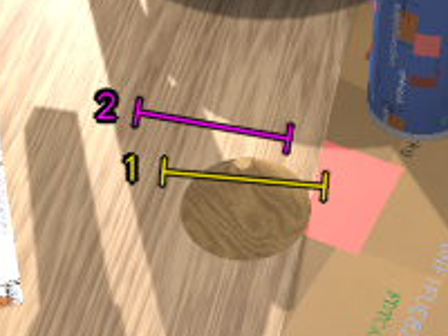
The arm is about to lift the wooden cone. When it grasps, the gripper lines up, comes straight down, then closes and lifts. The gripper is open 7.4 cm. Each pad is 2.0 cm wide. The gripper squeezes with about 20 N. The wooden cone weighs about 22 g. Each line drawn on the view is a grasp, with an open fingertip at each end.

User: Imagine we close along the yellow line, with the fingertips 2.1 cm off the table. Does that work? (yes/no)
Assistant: no
